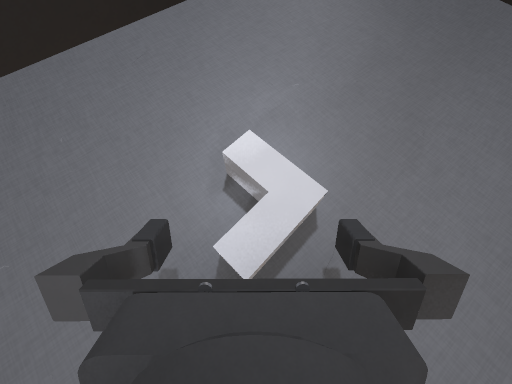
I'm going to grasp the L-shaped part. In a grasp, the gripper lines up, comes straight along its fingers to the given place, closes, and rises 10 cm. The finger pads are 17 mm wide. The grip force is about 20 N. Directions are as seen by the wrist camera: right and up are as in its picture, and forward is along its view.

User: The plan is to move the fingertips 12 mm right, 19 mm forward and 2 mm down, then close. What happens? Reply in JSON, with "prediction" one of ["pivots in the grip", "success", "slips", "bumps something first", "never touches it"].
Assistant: {"prediction": "success"}

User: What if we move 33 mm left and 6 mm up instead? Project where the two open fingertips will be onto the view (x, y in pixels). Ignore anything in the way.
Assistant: [114, 224] and [281, 223]

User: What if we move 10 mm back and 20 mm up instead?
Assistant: [163, 199] and [342, 199]
